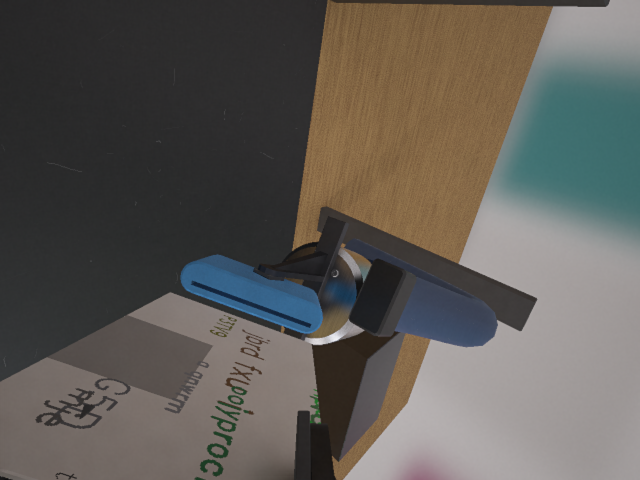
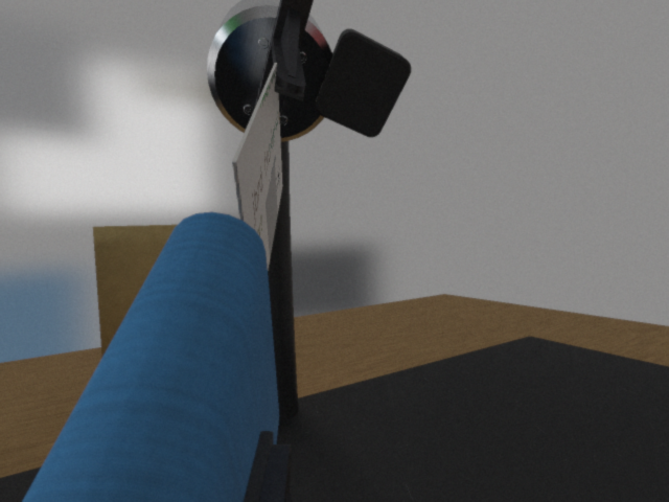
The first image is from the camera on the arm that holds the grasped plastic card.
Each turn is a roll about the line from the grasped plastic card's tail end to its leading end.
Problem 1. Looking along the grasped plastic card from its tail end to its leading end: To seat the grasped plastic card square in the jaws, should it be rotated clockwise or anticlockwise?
Anticlockwise
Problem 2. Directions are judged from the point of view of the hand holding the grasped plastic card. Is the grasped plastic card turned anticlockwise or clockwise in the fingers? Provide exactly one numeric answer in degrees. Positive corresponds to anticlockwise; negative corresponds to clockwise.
-18
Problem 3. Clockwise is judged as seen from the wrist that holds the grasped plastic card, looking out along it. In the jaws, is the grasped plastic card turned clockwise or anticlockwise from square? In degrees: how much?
Clockwise, 18 degrees
